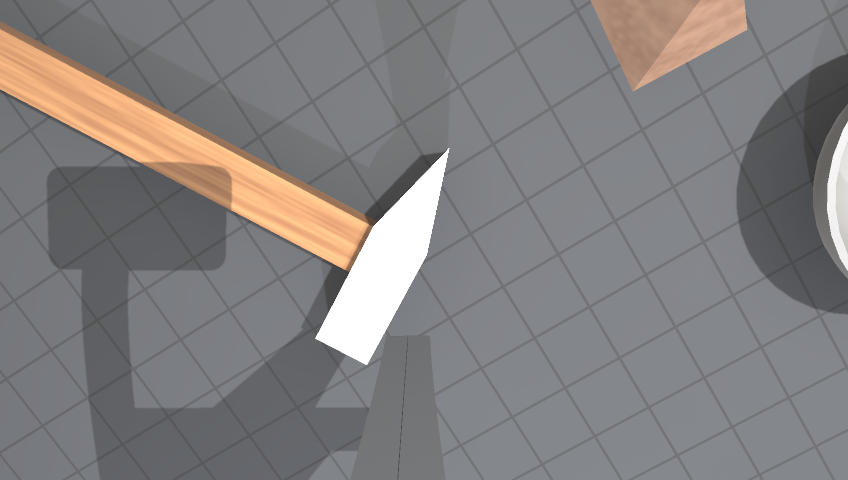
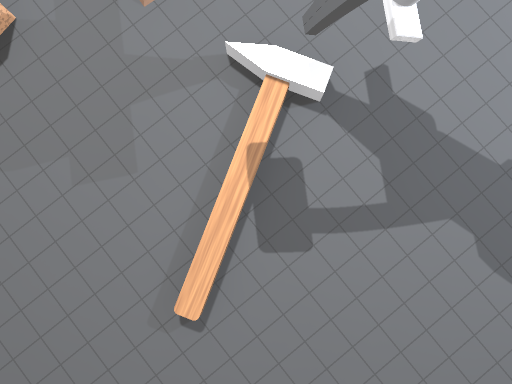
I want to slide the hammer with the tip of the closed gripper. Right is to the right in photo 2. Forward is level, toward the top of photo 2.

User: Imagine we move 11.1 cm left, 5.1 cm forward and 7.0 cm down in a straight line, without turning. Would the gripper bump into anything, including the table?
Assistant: Yes.
